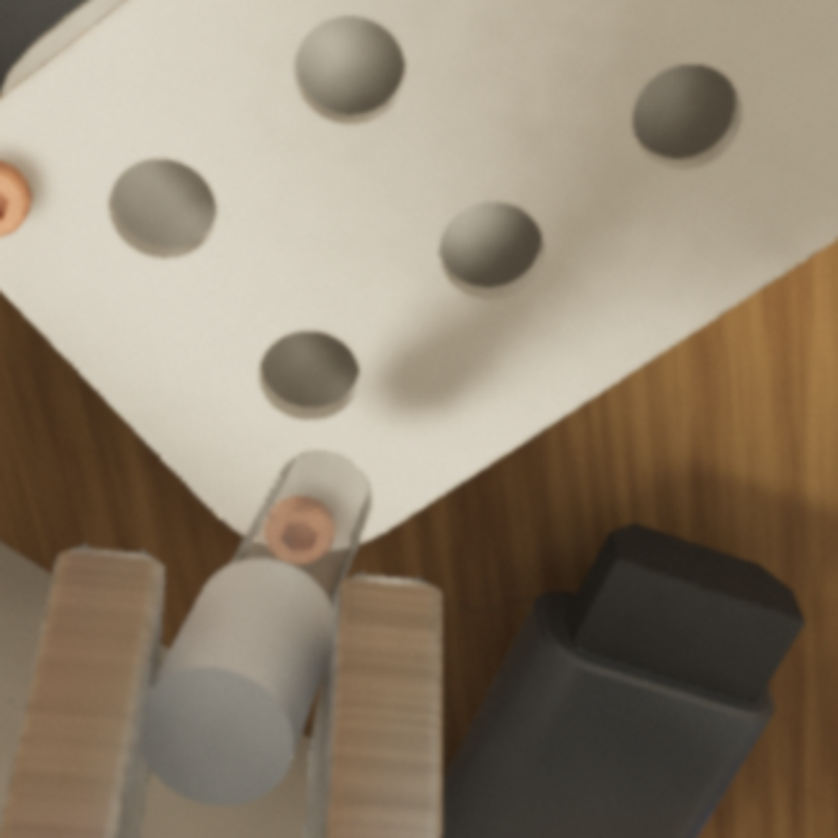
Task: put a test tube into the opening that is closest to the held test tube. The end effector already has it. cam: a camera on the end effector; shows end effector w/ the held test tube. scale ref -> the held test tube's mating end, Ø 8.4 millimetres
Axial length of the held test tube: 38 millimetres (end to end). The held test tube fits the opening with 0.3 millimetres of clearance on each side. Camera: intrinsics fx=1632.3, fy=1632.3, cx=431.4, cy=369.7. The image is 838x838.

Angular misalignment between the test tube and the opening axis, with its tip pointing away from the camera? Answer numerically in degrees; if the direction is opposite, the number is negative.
7
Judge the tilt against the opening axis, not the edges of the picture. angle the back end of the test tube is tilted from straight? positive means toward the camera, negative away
+7°
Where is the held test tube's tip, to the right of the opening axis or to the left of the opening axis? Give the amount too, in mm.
1.9 mm right
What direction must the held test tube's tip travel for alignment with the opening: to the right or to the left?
left
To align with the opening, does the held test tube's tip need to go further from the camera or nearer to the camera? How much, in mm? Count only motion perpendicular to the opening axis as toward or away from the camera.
6.2 mm nearer
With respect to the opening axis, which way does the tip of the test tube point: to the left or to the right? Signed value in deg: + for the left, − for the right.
-10
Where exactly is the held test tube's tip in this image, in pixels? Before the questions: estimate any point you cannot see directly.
[325, 491]
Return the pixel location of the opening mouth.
[309, 376]
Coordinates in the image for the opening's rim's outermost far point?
[307, 420]
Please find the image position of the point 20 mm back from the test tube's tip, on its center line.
[274, 603]
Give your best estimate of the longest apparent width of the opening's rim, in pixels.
103
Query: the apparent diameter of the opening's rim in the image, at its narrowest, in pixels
90
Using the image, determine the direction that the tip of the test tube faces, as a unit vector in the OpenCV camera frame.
[0.12, -0.34, 0.93]
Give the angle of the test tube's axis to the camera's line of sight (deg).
26
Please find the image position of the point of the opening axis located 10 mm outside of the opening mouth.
[305, 432]
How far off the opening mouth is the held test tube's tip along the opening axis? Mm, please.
9.1 mm
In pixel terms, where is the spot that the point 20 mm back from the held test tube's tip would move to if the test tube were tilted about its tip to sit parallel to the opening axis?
[318, 634]
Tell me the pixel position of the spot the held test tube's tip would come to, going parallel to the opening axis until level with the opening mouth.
[327, 438]
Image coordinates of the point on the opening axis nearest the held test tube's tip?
[306, 426]
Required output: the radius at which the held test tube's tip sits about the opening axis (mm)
6.5
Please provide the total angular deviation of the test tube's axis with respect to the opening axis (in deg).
12
